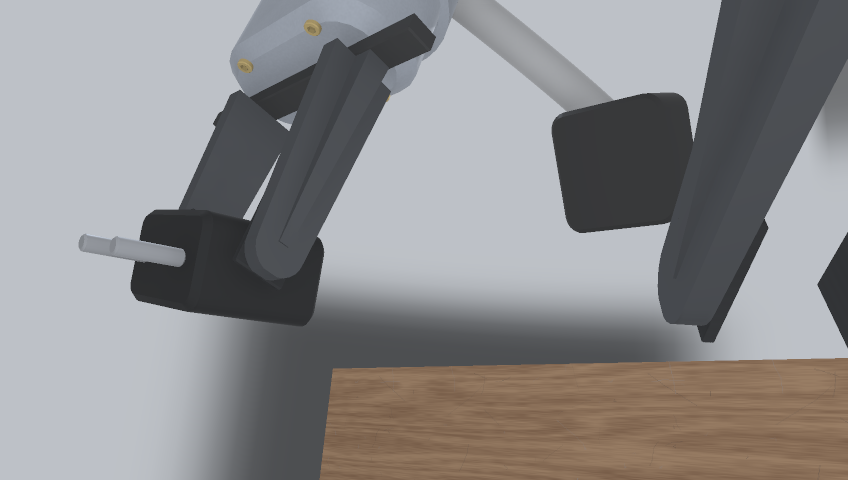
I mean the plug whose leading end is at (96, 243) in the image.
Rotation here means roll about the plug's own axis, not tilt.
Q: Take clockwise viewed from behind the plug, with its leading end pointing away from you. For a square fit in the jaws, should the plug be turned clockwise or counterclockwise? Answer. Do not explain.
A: Clockwise
